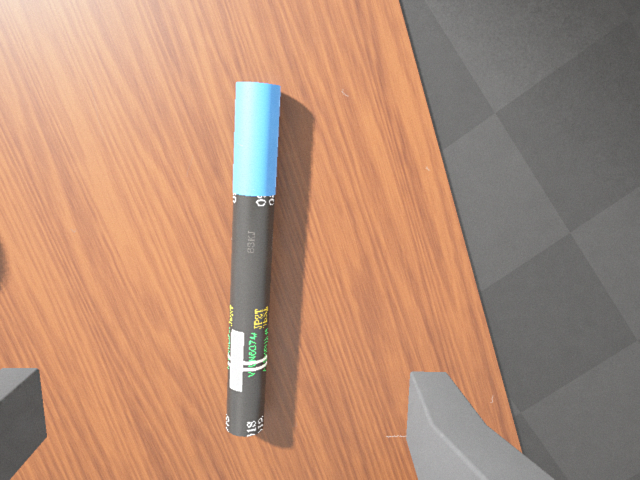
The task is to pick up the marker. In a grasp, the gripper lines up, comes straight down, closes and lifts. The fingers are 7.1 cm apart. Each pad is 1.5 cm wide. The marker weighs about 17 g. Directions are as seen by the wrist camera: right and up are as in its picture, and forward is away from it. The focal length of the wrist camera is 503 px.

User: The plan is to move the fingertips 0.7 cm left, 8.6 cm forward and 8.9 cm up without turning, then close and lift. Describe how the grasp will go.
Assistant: It's held firmly, and lifts cleanly.

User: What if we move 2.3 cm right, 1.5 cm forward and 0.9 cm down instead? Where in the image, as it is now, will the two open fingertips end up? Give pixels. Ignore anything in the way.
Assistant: (183, 423) and (498, 425)

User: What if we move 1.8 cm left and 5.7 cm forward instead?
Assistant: (86, 343) and (318, 345)

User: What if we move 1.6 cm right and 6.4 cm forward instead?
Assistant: (201, 338) and (421, 341)

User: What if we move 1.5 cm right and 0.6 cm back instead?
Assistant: (109, 414) and (496, 417)
